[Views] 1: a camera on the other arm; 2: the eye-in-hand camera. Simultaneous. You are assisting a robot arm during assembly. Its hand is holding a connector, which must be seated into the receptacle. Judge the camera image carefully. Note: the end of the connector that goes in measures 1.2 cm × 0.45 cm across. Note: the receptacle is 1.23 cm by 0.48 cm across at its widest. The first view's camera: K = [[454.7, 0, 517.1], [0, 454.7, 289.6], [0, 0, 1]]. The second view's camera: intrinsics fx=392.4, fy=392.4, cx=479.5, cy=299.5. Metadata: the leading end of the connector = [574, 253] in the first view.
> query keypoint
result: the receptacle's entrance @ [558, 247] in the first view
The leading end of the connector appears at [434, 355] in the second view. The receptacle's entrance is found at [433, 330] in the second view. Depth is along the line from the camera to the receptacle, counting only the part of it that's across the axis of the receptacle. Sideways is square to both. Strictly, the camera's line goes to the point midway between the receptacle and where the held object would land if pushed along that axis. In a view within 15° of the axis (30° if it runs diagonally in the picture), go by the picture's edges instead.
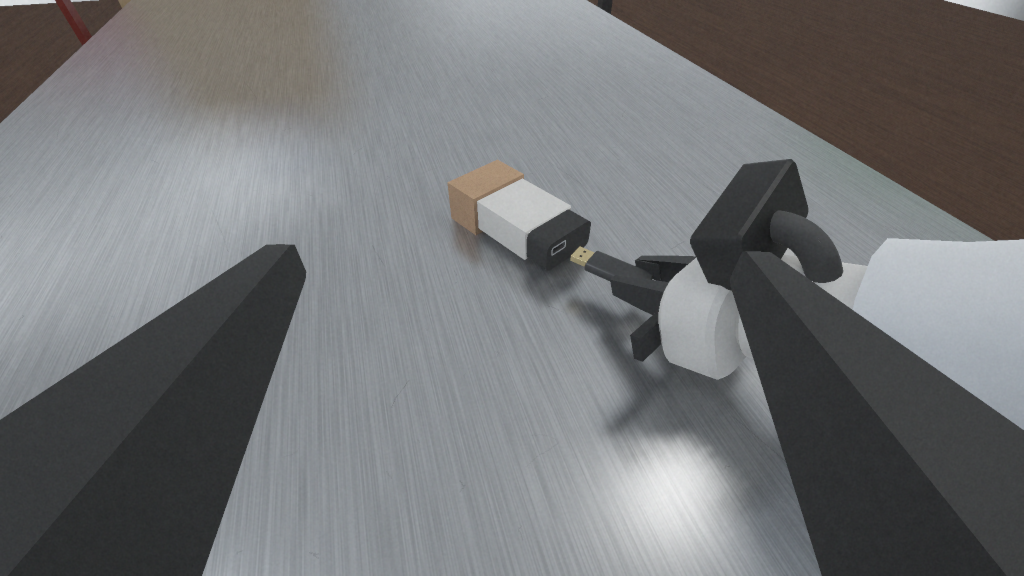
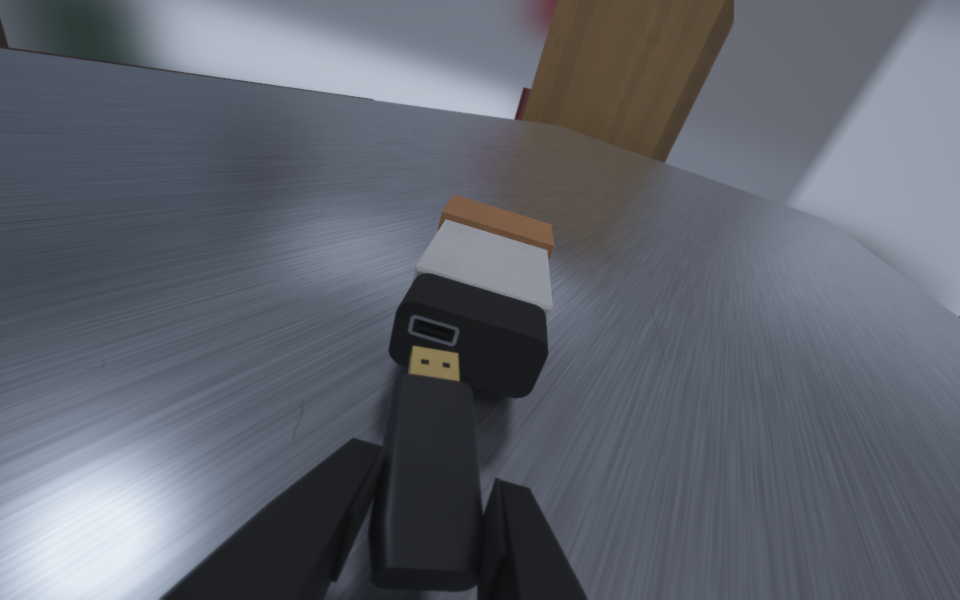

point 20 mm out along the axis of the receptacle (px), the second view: [415, 375]
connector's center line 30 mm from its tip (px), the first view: [615, 270]
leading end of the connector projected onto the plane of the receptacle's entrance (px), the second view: [443, 330]
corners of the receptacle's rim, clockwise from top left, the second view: [414, 317], [455, 330], [452, 343], [411, 331]
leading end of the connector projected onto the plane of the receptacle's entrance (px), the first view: [561, 244]
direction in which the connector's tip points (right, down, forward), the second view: [-0.08, -0.51, 0.85]
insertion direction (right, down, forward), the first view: [-0.69, -0.52, 0.51]
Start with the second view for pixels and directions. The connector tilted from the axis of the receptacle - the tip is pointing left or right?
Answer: left
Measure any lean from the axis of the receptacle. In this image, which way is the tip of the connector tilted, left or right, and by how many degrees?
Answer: Left, 11 degrees
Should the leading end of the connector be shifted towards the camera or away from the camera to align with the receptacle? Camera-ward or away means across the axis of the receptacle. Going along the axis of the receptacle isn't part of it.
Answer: away
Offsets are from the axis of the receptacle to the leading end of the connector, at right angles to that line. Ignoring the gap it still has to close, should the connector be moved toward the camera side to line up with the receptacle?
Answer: No
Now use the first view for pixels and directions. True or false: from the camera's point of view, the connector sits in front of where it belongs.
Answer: False
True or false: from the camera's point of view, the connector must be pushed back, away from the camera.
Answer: False
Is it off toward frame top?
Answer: Yes
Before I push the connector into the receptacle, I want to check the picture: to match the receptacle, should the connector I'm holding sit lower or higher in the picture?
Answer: lower
